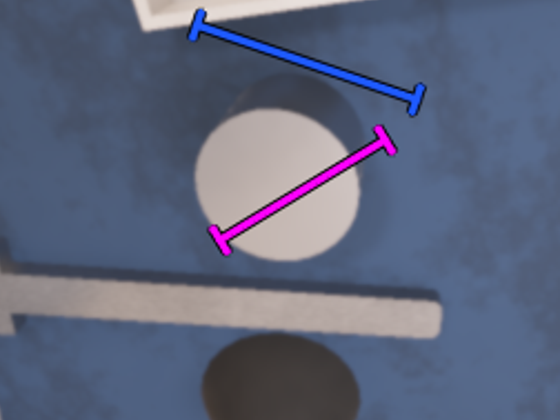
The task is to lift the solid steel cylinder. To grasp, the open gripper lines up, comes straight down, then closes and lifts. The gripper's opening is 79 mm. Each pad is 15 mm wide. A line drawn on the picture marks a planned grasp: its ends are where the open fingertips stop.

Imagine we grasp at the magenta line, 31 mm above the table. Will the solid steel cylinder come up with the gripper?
Yes
